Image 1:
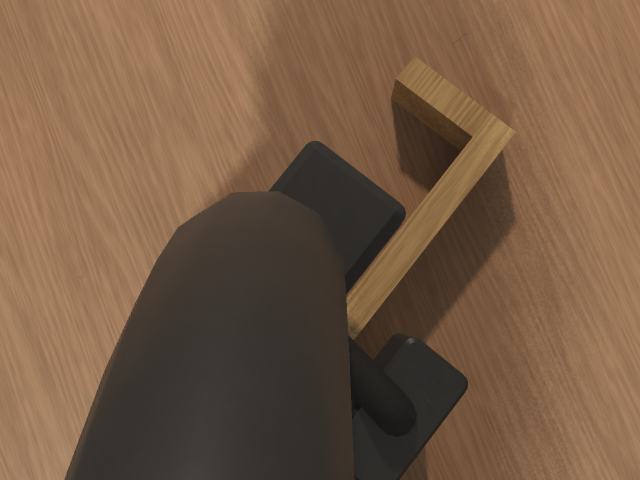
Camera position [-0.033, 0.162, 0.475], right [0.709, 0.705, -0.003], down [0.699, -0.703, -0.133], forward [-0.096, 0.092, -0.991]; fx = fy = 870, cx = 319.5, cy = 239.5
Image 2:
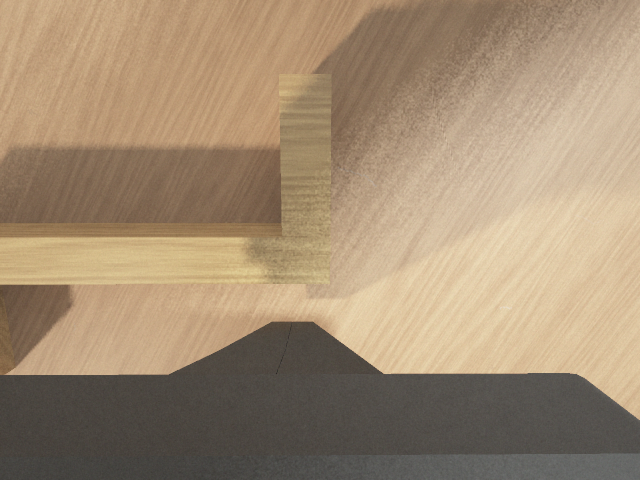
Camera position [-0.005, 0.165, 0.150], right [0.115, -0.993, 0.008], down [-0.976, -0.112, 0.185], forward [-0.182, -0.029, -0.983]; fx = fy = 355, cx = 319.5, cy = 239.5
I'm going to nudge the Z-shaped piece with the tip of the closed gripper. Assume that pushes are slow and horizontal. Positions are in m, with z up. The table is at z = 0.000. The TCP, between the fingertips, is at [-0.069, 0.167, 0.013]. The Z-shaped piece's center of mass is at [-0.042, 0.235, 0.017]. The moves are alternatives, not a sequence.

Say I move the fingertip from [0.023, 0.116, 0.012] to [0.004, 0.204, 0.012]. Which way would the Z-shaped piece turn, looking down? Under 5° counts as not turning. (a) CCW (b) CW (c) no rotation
a

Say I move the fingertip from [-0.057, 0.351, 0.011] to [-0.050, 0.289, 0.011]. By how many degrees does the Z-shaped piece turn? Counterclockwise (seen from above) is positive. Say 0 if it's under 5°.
0

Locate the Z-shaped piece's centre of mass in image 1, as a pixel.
[407, 245]
